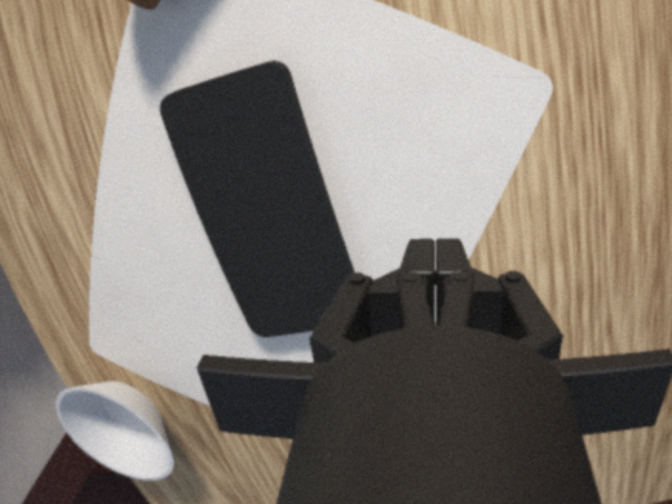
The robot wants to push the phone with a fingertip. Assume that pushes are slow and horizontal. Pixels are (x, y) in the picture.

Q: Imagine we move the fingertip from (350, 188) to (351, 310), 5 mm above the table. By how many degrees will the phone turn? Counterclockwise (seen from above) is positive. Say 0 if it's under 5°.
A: -10
